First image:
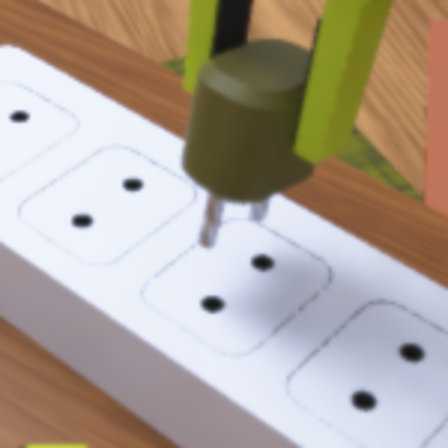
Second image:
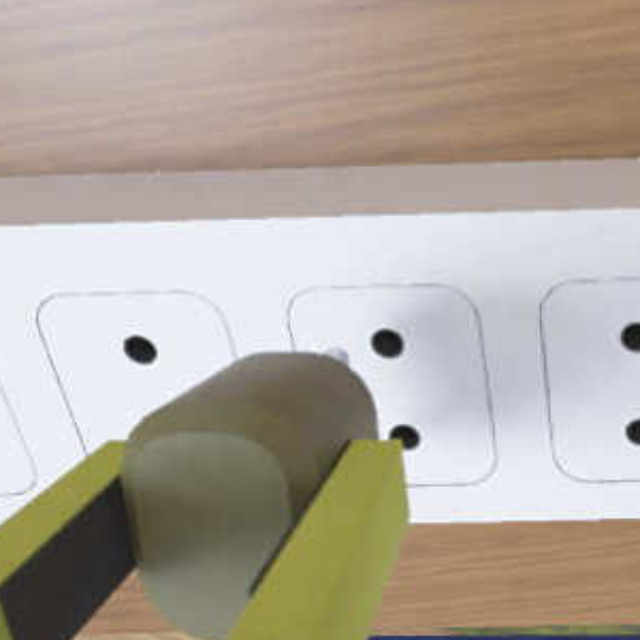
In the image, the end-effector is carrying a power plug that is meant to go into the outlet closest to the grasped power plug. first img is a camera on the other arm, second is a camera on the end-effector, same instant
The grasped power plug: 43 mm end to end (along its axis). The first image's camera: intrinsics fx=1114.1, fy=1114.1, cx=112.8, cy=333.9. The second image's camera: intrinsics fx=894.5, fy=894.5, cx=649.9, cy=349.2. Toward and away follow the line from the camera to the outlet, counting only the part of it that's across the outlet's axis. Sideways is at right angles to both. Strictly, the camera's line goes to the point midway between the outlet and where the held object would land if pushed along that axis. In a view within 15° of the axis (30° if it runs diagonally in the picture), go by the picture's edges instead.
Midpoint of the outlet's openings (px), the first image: (238, 283)
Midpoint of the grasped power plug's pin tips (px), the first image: (231, 231)
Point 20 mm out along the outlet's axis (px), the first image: (245, 221)
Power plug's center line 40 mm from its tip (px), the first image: (269, 76)
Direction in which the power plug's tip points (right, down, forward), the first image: [-0.13, 0.77, 0.63]
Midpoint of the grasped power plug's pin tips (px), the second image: (343, 414)
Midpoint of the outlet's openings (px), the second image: (396, 392)
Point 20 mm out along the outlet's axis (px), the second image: (363, 456)
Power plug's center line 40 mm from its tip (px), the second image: (227, 527)
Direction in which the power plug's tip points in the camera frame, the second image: [0.01, -0.27, 0.96]
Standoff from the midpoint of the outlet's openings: 12 mm
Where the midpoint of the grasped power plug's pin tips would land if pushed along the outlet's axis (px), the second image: (364, 379)
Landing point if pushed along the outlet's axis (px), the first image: (228, 266)
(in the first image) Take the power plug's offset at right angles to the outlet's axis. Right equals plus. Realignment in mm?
3 mm
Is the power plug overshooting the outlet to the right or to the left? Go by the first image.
left
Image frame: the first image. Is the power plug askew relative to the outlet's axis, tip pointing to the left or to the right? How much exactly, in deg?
Left, 6°
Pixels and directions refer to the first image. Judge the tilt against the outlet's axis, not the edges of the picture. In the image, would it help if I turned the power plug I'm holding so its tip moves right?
Yes
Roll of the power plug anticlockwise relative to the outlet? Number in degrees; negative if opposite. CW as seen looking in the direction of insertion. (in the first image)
-2
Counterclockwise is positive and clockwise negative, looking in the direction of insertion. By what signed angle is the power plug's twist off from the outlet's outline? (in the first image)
-2°
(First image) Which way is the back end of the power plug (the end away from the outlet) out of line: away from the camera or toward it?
Away from the camera
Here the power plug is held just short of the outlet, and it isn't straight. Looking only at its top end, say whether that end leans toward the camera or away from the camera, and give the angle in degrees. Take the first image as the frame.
Away from the camera, 10°
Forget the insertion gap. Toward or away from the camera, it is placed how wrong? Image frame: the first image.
Too far away from the camera
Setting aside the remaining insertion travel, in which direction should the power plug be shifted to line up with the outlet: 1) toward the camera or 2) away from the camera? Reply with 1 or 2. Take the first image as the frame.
1
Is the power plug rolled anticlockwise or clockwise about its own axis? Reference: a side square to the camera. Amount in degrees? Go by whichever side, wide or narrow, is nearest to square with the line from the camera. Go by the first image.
Clockwise, 32°
